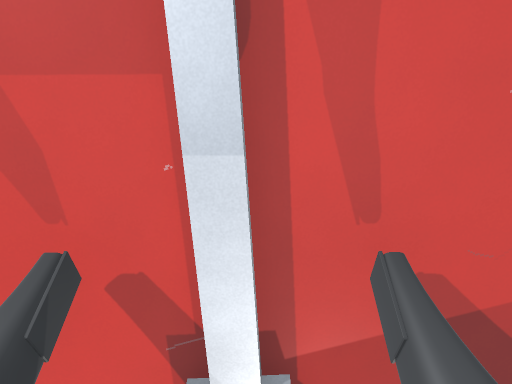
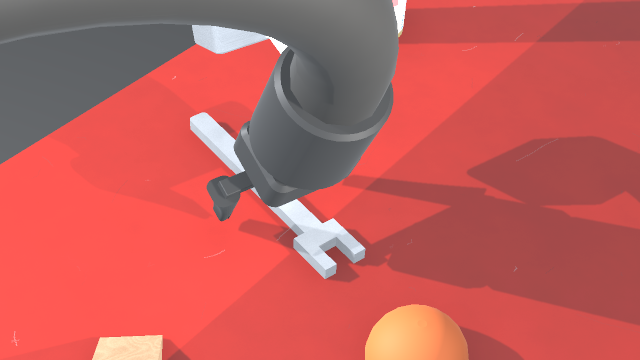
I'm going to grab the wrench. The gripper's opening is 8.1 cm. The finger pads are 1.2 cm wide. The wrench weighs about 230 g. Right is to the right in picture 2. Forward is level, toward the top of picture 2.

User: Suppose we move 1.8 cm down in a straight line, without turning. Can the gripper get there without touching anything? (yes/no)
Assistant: no
